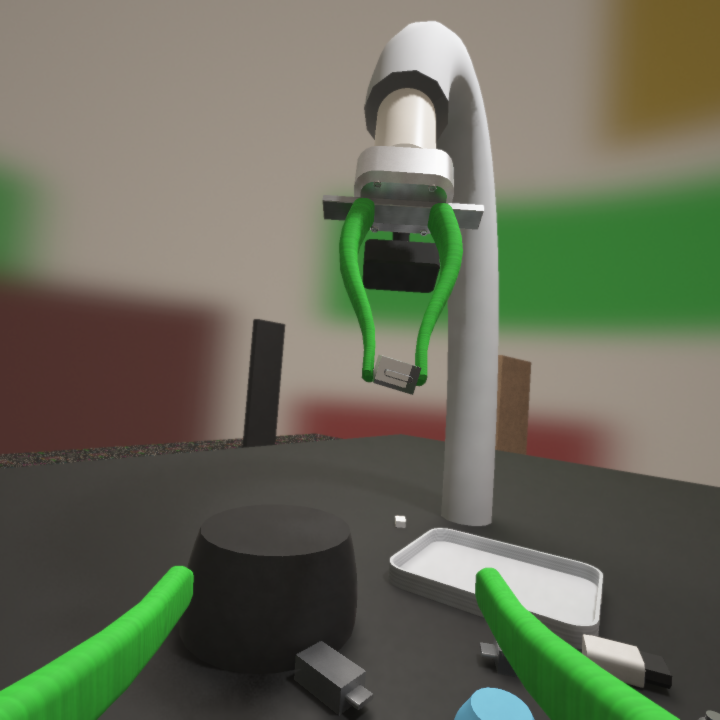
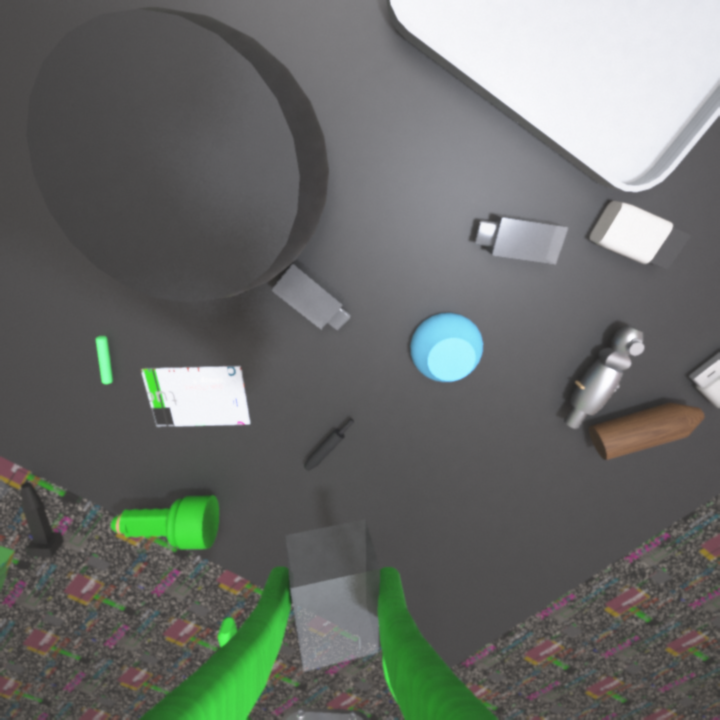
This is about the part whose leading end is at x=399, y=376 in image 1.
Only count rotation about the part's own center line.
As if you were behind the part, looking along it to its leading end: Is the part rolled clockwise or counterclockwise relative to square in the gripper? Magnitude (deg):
Counterclockwise, 13°
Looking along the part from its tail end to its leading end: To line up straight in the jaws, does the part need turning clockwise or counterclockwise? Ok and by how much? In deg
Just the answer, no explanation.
Clockwise, 13°
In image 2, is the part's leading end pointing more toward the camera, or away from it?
Away
